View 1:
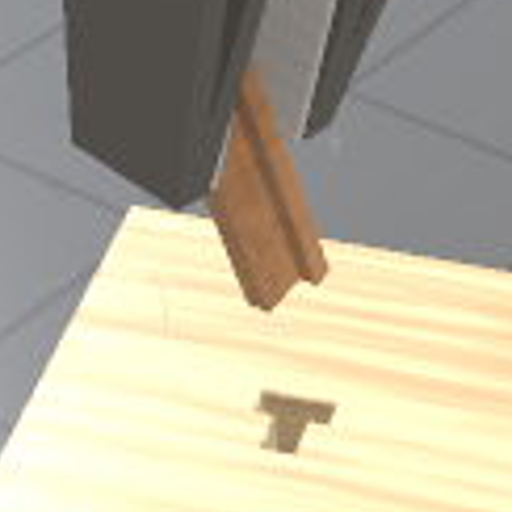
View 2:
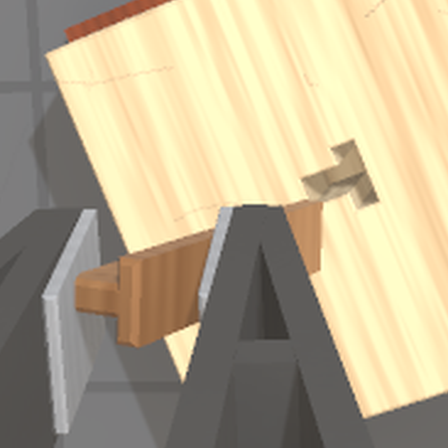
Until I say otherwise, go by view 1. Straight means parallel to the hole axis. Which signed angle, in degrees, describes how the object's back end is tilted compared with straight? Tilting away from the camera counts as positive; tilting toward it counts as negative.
-4°
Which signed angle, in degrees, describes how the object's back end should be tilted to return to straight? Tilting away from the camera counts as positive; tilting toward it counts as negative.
+4°
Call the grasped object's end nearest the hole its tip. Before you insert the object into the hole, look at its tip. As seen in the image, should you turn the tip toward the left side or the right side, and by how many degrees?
The left side, 14 degrees
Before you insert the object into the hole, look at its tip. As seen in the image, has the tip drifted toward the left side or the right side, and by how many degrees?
The right side, 14 degrees
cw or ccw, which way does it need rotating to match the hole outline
ccw
